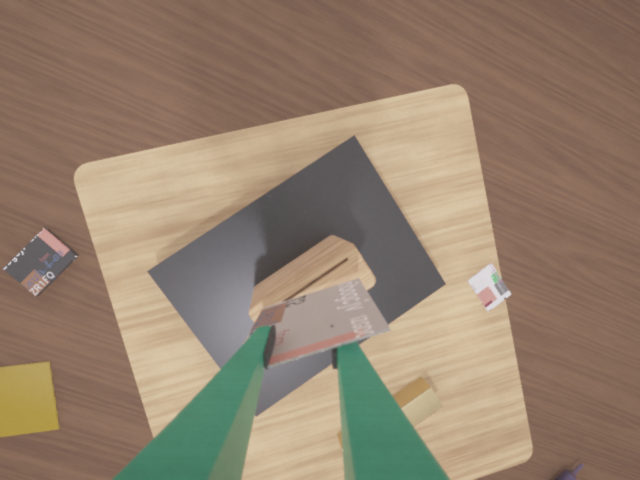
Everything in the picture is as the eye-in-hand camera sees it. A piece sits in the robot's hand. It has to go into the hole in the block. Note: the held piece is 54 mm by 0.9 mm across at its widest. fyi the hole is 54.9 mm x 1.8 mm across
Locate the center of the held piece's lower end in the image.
(311, 293)
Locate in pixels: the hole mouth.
(306, 286)
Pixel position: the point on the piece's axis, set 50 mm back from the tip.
(309, 321)
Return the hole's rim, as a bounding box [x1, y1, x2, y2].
[264, 257, 347, 316]
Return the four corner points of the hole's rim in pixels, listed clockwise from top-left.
(264, 313), (346, 257), (347, 260), (266, 316)
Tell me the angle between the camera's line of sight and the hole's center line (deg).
13°
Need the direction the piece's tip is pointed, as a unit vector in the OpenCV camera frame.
[-0.01, -0.08, 1.00]
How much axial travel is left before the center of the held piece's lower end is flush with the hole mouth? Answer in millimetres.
Can't tell exactly when looking along the axis: about 0 to 19 mm. A side view would settle it.
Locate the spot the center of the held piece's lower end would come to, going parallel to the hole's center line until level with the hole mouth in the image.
(310, 291)
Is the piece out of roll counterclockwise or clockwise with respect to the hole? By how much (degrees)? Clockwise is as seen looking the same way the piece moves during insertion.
clockwise, 16°
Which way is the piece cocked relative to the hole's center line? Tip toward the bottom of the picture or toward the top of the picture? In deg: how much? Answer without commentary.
0°
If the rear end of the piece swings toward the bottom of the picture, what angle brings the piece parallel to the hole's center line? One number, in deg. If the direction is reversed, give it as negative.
0
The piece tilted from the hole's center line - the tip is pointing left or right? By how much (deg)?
right, 7°
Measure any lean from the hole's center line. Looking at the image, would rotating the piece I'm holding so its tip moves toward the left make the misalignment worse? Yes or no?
No
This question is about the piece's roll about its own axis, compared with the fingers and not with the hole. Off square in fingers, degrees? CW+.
-17°
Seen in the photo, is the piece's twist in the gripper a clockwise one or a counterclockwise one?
It's a counterclockwise twist.
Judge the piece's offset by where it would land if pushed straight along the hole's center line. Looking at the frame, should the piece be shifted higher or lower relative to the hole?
Higher
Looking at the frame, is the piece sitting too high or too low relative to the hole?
Too low
